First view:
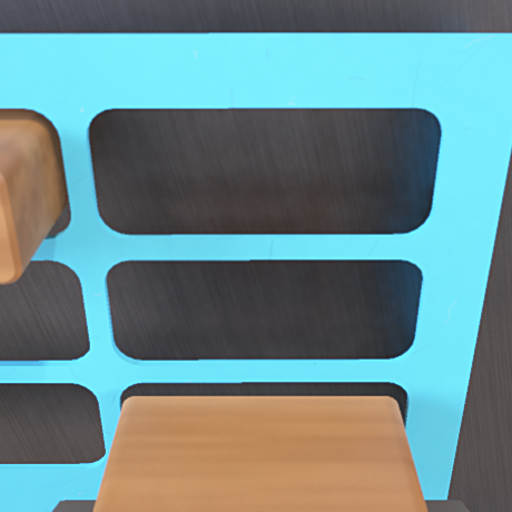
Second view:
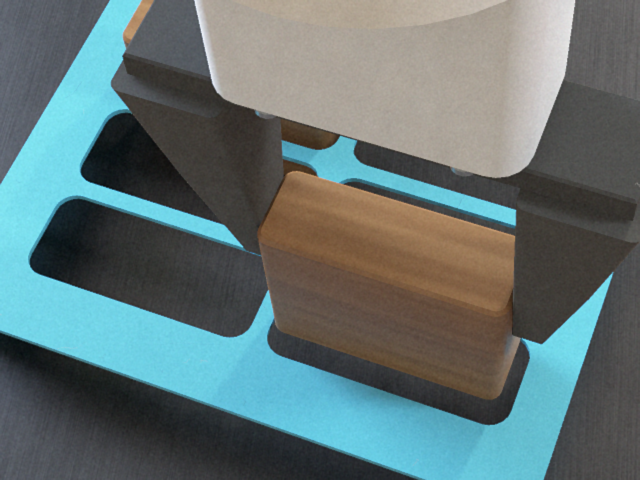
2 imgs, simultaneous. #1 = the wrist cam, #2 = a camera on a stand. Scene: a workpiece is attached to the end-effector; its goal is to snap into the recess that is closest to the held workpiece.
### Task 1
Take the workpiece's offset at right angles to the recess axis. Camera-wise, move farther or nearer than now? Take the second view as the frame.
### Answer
Nearer
